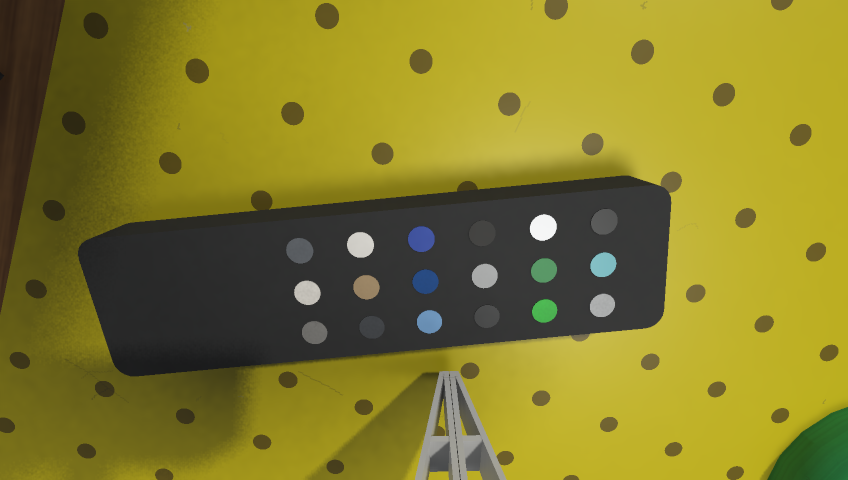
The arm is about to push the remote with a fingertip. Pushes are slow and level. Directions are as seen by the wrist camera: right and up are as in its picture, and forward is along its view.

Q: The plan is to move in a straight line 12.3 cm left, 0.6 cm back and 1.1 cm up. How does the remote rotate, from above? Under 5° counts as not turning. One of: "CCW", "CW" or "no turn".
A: no turn
